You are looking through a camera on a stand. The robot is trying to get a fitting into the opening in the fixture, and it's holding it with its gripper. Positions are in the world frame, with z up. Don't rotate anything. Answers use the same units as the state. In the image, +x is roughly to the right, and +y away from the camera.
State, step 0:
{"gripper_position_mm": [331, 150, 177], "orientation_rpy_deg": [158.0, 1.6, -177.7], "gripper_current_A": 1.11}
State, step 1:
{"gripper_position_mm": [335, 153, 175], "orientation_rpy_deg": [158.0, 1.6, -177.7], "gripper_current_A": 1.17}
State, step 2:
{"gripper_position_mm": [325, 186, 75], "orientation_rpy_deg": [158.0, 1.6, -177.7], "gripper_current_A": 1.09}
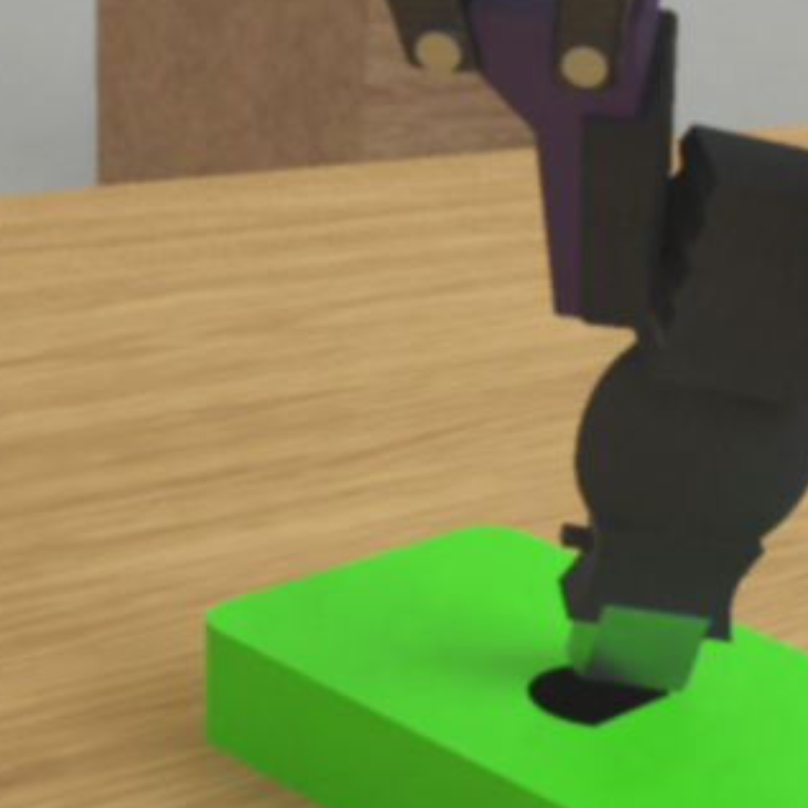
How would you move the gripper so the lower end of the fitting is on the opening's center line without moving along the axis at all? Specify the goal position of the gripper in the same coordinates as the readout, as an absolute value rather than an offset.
[322, 182, 75]
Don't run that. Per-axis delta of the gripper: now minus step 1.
[-10, 33, -100]
